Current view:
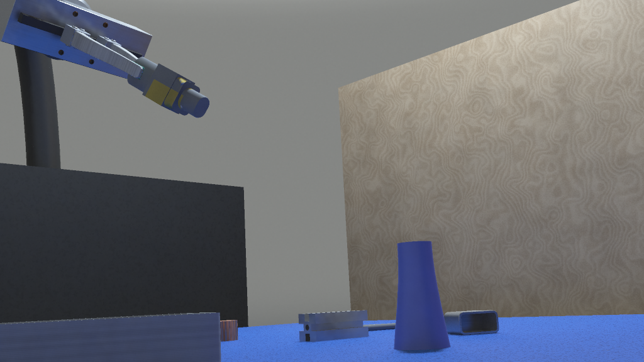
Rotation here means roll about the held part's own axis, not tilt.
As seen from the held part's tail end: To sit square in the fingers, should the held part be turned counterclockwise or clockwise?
clockwise

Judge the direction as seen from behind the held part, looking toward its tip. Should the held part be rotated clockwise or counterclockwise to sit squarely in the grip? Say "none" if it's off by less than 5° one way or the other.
clockwise

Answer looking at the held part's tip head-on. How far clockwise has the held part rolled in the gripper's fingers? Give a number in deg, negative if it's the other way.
8
